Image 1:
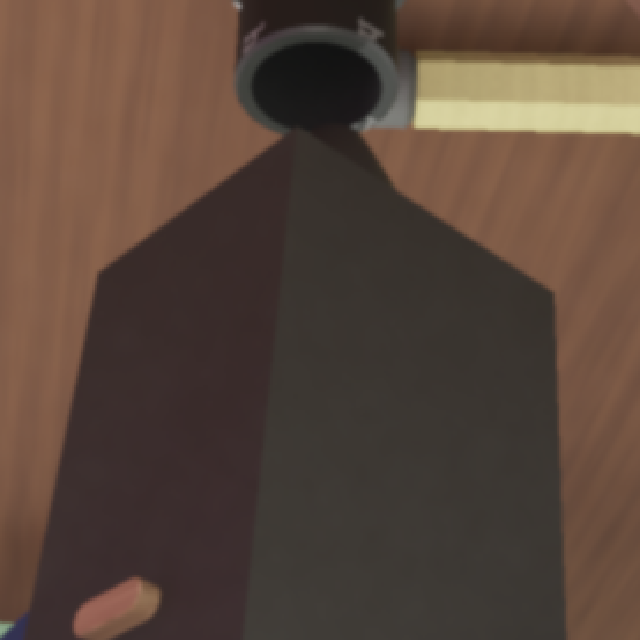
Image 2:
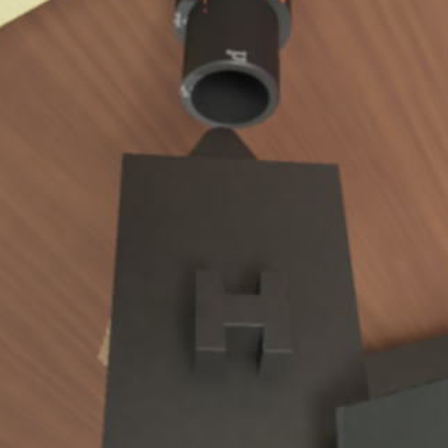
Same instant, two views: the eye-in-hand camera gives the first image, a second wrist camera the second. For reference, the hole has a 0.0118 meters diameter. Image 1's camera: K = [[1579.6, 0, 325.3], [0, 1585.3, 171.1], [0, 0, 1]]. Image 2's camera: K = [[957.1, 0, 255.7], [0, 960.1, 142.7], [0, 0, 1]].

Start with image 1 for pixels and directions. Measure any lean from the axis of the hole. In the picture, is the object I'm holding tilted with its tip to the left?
No
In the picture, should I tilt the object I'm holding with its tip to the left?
Yes
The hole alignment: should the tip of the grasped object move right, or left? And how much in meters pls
Left, 0.002 m
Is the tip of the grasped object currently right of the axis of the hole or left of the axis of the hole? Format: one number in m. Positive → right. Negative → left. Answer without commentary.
0.002
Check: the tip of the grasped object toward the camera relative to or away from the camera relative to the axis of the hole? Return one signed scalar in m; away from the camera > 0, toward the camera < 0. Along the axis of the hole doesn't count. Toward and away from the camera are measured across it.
0.000
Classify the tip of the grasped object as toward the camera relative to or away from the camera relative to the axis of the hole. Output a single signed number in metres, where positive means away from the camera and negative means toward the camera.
0.000
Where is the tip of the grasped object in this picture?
(335, 144)
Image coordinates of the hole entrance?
(316, 88)
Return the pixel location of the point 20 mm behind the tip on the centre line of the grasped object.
(319, 334)
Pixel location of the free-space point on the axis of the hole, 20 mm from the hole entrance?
(313, 266)
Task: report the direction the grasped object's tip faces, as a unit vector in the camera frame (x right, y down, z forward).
[0.07, -0.75, 0.66]
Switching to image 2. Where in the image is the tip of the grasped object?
(220, 139)
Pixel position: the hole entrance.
(230, 98)
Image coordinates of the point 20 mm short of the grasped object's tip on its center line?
(223, 250)
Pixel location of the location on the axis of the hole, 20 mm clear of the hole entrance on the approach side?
(226, 205)
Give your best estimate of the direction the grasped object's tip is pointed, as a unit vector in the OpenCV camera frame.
[-0.04, -0.73, 0.68]
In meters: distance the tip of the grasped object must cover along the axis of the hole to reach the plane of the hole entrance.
0.007 m
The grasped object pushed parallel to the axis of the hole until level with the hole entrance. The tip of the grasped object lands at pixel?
(222, 103)
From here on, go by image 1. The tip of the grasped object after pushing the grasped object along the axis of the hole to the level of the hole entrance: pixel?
(336, 86)
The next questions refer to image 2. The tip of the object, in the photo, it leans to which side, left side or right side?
left
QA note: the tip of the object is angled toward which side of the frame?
Left
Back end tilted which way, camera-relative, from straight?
Toward the camera.
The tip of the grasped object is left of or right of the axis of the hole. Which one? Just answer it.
Left
